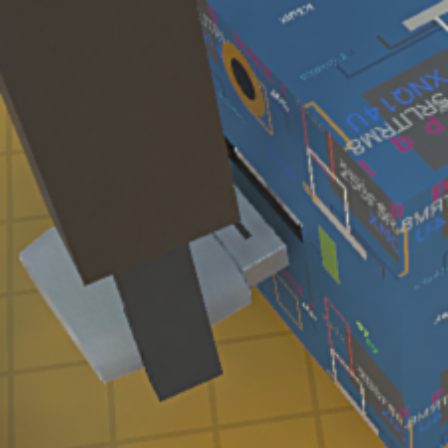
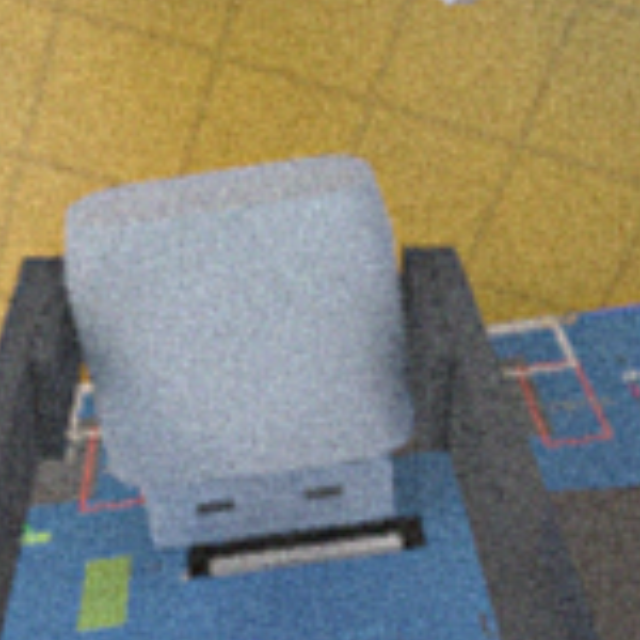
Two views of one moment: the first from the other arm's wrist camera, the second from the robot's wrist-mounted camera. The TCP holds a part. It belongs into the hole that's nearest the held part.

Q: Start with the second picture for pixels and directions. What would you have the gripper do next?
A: Swing the part's tail end 3 deg towards the camera, pivoting on its leading end. Shift the part 2.5 mm right. Then push it straight in.
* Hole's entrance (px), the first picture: x=261, y=187
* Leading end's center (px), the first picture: x=249, y=207
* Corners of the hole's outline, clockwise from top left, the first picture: x=220, y=131, x=300, y=222, x=303, y=244, x=225, y=153
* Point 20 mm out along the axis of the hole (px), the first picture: x=158, y=243
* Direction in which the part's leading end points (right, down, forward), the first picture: [0.82, -0.53, 0.22]
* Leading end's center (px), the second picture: x=275, y=518
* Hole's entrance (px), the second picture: x=304, y=546
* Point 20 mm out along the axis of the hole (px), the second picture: x=276, y=383
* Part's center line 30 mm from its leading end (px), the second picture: x=228, y=250
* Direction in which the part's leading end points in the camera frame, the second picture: [0.15, 0.89, 0.42]
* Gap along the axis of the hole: 4.1 mm
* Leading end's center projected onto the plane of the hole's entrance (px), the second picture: x=280, y=549
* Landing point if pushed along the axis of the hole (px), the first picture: x=269, y=196
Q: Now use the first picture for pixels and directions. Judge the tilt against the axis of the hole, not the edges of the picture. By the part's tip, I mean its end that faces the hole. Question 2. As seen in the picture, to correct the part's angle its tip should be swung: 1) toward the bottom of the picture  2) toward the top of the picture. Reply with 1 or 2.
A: 1
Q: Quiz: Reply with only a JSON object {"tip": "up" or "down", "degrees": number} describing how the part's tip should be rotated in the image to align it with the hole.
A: {"tip": "down", "degrees": 2}
